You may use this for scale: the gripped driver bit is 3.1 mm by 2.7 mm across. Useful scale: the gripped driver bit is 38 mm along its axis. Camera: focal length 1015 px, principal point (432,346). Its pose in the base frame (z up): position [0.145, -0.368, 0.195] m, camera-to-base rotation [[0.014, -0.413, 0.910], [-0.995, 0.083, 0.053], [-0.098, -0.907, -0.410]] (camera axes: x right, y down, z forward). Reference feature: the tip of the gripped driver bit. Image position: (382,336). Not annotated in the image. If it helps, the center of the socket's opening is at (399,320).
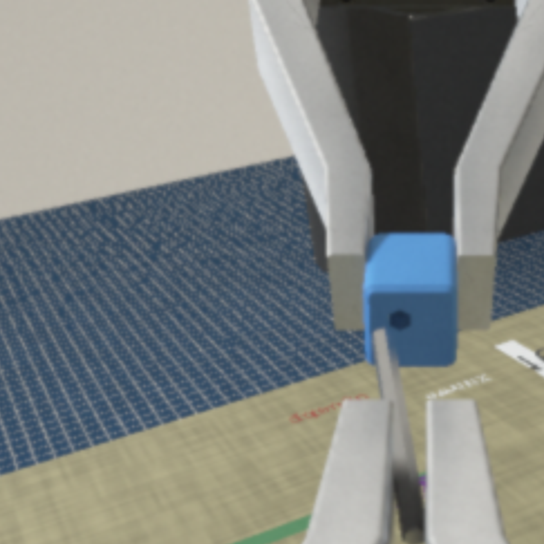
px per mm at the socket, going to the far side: 5.8
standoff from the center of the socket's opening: 8.4 mm
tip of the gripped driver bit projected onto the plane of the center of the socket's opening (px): (384,304)
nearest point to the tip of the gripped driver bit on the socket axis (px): (398,352)
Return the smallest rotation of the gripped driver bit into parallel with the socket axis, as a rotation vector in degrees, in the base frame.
[1, 1, -7]
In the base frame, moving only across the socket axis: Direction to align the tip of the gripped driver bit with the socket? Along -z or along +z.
-z
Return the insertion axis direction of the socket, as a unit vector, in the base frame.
[0.99, 0.00, 0.17]
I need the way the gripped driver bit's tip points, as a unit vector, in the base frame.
[0.97, 0.13, 0.18]
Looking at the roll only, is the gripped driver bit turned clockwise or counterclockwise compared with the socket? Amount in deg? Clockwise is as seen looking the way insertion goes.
Hard to tell from this view: somewhere between 18 degrees clockwise and 12 degrees counterclockwise. A closer look or another angle would help.
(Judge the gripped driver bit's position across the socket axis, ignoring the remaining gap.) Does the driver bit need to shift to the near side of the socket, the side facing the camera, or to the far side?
far
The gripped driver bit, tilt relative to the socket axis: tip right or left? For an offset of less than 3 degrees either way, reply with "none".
left
